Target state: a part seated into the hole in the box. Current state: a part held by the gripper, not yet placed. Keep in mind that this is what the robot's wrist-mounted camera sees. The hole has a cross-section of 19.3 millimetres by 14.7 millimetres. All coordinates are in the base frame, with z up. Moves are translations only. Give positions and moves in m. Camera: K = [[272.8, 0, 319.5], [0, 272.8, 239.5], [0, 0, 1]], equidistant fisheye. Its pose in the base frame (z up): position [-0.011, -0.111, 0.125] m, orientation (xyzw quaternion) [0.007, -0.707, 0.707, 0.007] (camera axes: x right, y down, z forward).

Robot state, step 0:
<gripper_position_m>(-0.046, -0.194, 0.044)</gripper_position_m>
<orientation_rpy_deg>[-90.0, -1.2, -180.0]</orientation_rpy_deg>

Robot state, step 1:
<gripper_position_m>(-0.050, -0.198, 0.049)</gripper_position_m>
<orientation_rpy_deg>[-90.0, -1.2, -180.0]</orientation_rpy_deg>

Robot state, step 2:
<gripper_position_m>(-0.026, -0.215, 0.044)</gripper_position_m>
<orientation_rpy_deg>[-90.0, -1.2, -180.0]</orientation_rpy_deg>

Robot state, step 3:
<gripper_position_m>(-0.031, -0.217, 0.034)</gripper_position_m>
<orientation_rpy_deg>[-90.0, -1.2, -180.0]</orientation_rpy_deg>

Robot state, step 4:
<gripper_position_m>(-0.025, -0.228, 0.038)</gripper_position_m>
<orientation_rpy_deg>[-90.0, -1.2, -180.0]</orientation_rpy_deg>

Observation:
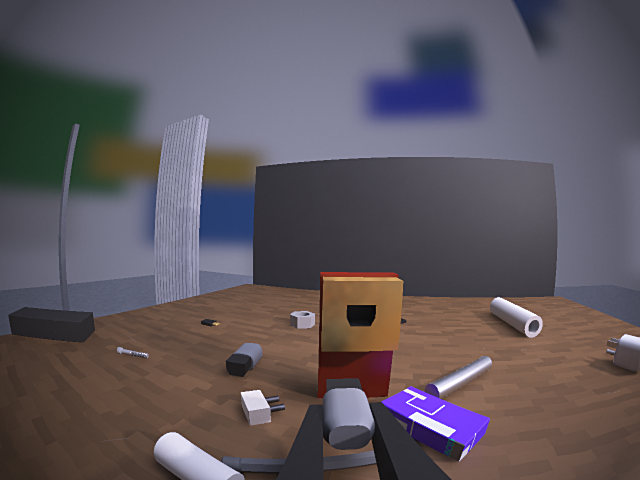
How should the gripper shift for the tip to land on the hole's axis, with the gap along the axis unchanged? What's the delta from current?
(-0.013, 0.000, 0.038)
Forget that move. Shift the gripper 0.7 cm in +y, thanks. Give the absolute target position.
(-0.025, -0.221, 0.038)
